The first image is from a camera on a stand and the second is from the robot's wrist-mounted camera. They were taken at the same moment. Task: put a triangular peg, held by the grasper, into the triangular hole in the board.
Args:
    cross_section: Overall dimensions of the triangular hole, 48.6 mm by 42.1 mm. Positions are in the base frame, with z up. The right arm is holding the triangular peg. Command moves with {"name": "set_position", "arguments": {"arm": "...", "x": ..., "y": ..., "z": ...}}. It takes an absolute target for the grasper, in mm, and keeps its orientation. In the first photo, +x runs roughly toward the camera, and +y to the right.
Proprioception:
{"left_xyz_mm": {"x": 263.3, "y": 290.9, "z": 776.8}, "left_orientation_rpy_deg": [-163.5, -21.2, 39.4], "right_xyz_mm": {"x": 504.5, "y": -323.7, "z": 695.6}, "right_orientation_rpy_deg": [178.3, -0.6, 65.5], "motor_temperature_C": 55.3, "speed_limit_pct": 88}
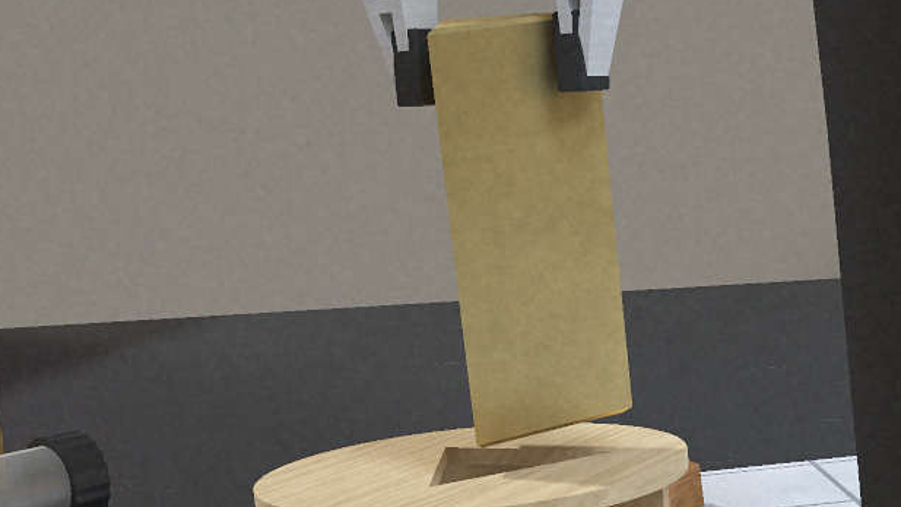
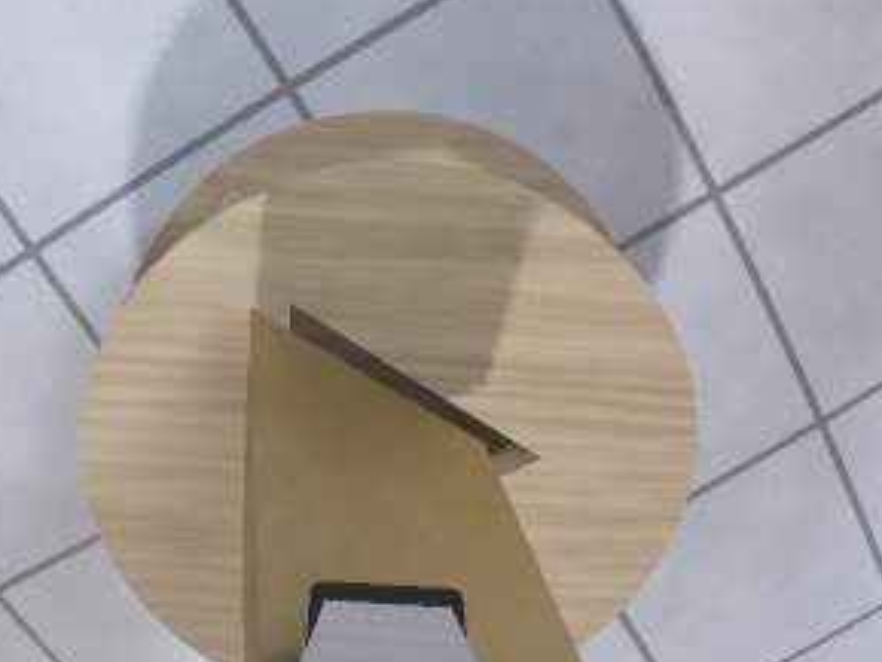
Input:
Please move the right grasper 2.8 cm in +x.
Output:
{"name": "set_position", "arguments": {"arm": "right", "x": 532.5, "y": -323.7, "z": 695.6}}
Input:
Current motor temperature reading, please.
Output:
55.3 C
